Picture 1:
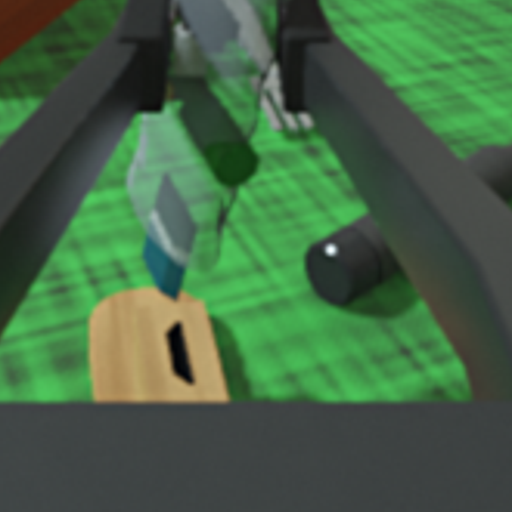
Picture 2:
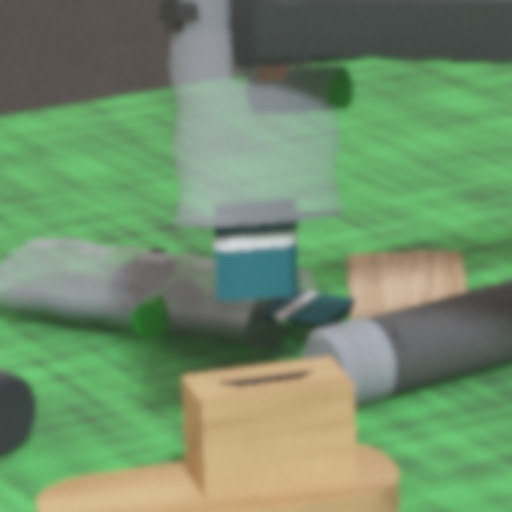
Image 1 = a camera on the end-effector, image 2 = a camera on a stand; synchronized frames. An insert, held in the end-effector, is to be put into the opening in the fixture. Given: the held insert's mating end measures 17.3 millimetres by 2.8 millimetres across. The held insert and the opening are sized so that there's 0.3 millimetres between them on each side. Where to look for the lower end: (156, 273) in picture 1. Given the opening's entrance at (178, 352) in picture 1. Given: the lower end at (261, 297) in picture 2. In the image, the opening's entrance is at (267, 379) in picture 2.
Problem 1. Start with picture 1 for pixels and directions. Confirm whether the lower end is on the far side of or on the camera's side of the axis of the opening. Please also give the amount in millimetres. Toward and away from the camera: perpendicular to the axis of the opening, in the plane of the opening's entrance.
1 mm to the far side

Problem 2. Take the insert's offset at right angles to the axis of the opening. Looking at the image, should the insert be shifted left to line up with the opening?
No

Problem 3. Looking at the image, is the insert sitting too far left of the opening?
Yes

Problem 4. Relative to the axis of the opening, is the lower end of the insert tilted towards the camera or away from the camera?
Away

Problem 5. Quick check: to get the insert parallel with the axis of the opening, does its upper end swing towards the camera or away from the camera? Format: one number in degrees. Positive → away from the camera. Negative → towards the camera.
1.8

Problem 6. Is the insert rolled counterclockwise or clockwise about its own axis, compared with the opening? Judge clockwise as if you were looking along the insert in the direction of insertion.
Counterclockwise

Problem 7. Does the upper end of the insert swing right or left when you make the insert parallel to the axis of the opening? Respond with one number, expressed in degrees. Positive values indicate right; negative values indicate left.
-10.8

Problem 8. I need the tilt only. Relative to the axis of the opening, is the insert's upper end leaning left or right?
Right
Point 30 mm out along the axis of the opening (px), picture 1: (183, 225)
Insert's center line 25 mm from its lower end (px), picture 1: (184, 167)
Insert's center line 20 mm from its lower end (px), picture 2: (258, 189)
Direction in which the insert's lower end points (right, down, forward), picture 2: [0.02, 1.00, 0.08]
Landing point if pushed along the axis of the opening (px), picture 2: (264, 389)
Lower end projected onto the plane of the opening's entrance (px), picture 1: (154, 347)
